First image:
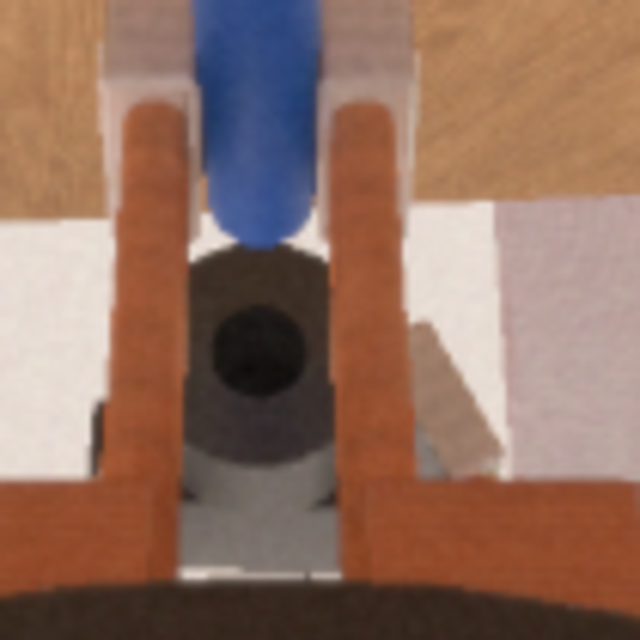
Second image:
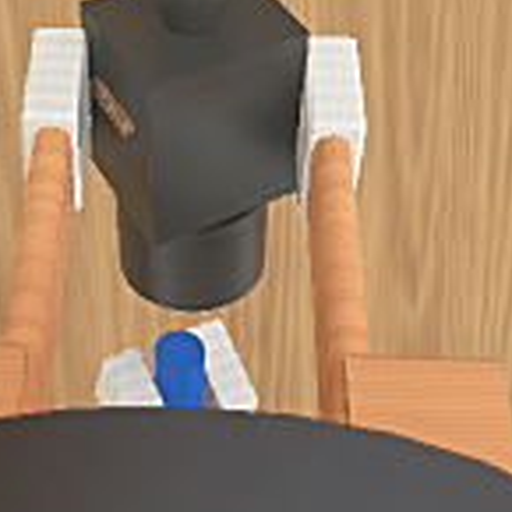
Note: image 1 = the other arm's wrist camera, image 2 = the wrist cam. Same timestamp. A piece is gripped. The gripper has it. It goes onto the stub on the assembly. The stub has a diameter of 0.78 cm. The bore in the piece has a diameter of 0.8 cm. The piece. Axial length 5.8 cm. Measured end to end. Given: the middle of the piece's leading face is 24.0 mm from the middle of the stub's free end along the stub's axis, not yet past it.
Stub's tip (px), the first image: [261, 198]
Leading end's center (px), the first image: [259, 351]
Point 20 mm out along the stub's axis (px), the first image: [263, 306]
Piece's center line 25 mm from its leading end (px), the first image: [263, 440]
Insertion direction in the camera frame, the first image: [-0.02, -0.46, -0.89]
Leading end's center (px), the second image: [192, 256]
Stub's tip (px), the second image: [179, 351]
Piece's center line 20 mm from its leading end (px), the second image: [192, 146]
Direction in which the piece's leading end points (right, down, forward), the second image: [0.00, 0.73, 0.68]
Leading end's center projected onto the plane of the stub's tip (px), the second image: [188, 361]
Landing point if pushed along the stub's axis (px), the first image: [255, 226]

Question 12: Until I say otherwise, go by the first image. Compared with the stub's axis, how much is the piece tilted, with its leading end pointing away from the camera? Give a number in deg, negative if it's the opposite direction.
-2.7

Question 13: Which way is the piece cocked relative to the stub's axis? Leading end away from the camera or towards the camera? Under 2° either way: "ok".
Towards

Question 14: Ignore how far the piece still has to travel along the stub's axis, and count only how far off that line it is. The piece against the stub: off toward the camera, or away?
toward the camera

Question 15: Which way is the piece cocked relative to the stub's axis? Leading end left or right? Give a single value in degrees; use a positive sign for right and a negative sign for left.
-0.2
